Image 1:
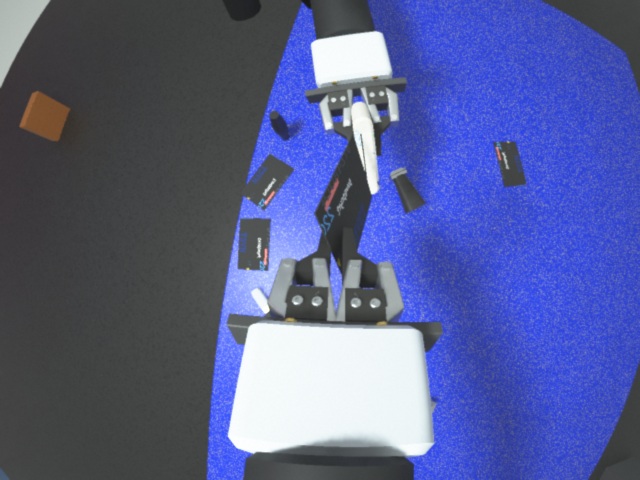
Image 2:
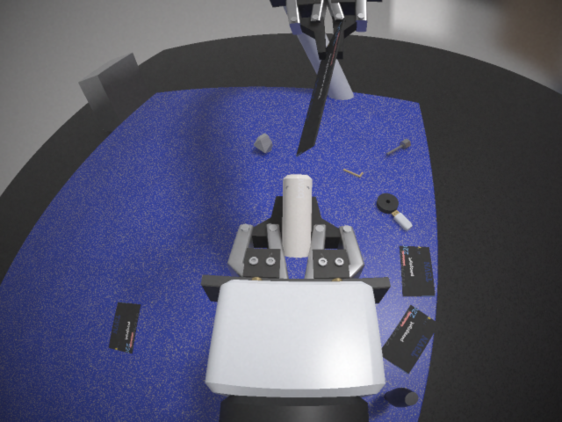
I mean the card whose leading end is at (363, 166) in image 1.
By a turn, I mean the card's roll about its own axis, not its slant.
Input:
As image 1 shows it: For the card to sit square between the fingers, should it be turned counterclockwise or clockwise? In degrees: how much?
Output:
clockwise, 20°

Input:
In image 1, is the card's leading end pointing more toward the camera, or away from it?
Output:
away

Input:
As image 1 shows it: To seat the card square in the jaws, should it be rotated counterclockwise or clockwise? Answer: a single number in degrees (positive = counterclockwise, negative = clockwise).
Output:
-20
